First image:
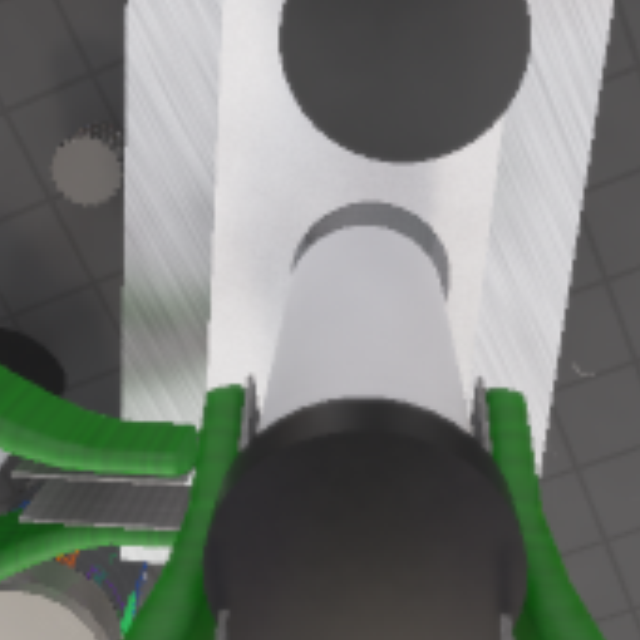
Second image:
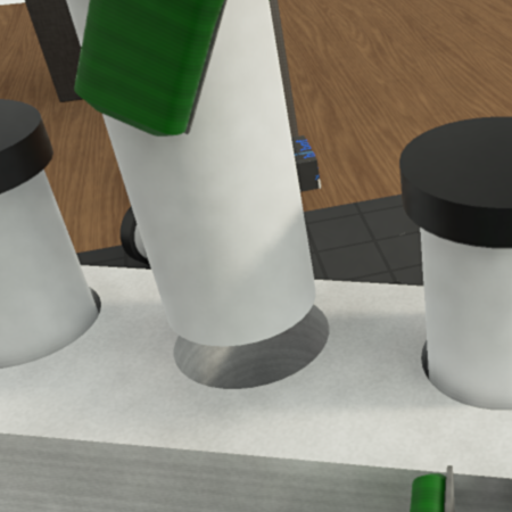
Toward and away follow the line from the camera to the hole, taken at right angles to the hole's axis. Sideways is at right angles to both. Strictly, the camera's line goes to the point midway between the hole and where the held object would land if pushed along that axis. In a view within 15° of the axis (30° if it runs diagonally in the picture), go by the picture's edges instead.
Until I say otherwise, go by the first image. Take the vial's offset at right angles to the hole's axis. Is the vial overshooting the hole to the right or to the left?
left
